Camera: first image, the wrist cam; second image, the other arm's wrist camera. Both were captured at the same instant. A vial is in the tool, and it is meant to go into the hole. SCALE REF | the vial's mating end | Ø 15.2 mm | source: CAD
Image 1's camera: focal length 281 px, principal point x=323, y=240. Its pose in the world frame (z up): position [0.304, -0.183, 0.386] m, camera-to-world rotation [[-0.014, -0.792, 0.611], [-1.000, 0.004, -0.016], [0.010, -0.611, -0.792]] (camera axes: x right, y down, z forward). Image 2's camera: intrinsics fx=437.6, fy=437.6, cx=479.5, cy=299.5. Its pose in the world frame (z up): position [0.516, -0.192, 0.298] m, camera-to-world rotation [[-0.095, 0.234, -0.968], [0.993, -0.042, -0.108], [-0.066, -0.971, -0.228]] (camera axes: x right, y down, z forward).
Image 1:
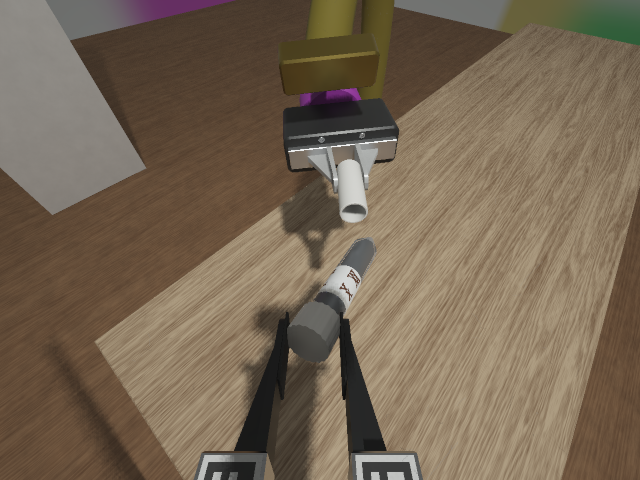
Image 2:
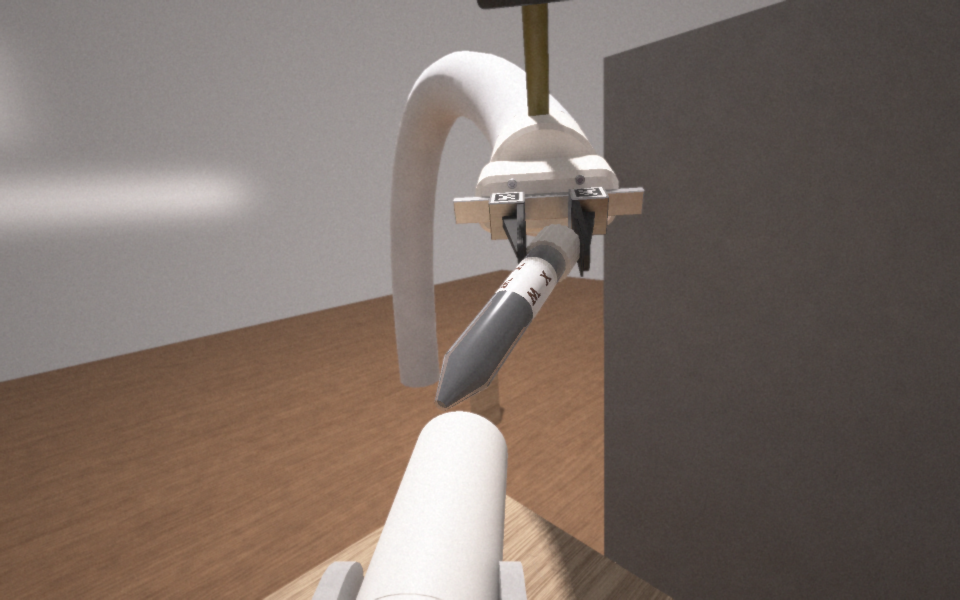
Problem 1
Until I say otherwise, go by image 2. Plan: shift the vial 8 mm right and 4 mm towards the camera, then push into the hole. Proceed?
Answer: No. Tilt the vial's back end 17° left and 27° away from the camera, pivoting on its tip. Then make that move, and push it straight in.
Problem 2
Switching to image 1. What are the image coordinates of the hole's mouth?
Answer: x=353, y=213
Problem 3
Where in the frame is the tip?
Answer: x=370, y=239
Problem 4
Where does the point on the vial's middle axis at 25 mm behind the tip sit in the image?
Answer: x=358, y=259
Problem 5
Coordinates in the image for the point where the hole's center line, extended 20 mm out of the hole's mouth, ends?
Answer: x=356, y=235
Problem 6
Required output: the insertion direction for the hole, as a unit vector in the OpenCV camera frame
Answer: [-0.01, -0.76, 0.65]
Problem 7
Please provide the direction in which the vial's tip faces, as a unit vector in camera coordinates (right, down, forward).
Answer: [0.40, -0.45, 0.80]
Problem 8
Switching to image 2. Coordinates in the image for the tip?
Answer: x=440, y=405
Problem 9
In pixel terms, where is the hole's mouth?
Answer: x=462, y=451
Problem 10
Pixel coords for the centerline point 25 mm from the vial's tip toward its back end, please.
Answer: x=484, y=345
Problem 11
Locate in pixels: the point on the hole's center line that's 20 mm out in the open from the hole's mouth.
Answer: x=472, y=403
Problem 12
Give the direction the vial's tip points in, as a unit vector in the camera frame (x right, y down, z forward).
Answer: [-0.47, 0.56, -0.68]
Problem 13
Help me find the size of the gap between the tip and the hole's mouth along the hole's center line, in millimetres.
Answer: 22
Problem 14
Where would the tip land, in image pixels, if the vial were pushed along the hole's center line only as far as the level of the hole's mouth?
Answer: x=422, y=458
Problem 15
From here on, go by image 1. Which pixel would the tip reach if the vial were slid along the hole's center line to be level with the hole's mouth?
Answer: x=366, y=215
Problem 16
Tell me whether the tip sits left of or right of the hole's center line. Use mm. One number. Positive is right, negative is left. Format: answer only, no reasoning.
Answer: 8
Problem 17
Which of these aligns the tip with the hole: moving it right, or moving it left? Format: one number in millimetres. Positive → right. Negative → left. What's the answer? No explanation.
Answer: -8
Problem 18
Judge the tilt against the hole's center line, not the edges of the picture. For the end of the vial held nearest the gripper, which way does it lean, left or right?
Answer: left
